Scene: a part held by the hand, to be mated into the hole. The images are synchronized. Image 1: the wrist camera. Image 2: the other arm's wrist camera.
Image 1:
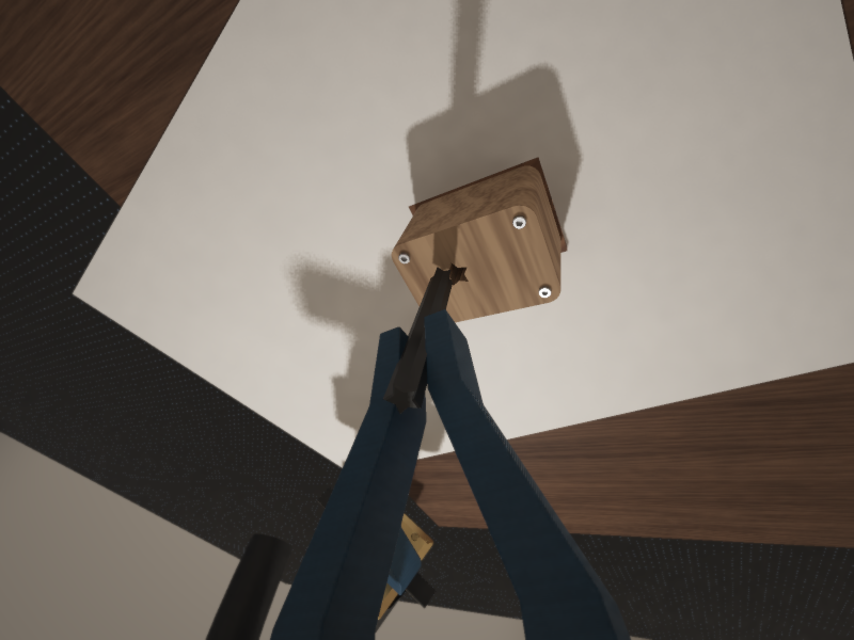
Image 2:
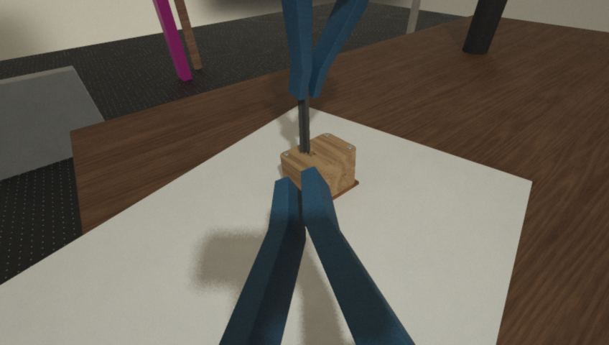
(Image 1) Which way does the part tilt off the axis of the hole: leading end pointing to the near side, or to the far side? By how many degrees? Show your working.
Leading end at (442, 276)
50 mm back along its center line: (420, 345)
If it were straight, that would be at (403, 377)
The difference has a component of 31.0 px to the near side
At about 2.46 px/mm, that's 31.0 / 2.46 = 12.6 mm
Its rear end leans asin(12.6 / 50) = 15° that way, so its leading end points to the far side
Final answer: far side, 15°
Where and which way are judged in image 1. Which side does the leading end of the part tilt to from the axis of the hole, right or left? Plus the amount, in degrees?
left, 2°
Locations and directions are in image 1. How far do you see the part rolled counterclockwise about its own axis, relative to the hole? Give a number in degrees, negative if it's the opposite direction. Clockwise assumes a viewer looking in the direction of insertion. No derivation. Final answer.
+2
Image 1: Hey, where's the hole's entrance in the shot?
(456, 274)
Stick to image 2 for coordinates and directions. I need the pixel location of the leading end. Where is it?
(305, 151)
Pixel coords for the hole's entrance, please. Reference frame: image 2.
(310, 153)
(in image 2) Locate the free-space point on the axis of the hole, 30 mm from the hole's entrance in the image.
(308, 120)
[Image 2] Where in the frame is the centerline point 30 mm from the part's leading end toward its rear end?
(303, 114)
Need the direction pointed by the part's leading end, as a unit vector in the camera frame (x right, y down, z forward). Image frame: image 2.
[0.03, 0.92, 0.39]
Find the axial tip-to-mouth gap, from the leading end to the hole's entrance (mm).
3.1 mm
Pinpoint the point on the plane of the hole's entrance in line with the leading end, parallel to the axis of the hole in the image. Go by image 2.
(305, 154)
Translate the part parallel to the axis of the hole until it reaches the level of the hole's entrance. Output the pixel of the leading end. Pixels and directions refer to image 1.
(444, 272)
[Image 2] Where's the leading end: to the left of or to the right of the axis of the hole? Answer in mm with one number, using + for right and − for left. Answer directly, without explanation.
-4.5
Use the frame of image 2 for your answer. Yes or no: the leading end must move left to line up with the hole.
no
